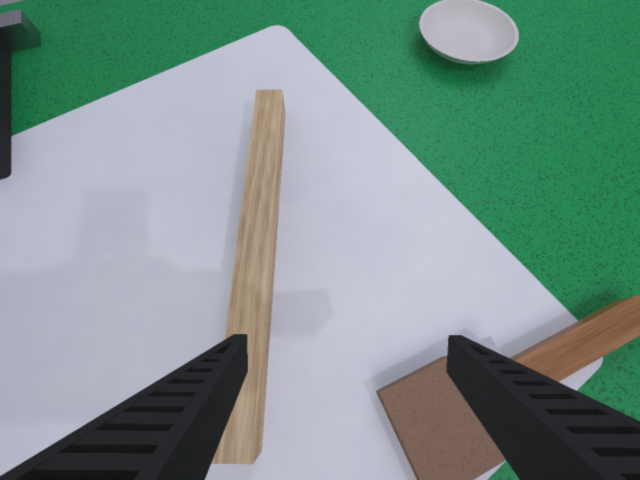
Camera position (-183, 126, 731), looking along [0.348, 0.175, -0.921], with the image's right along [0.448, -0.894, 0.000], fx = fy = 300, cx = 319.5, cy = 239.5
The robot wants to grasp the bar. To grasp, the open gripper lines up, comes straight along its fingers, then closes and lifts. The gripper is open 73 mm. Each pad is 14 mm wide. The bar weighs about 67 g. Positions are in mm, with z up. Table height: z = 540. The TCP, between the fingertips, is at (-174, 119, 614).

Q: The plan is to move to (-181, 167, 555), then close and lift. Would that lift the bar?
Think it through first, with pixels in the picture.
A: Open fingertips: (192, 327) and (321, 328)
Their height above the table: 15 mm
Way in: clear.
The fingers overlap it by 14 mm from their tips.
Width at the pads: 20 mm
Once gripped, the pads press on it head-on.
Weight: about 67 g
Center of mass: (258, 237)
The pads can hold that.
Answer: Yes.
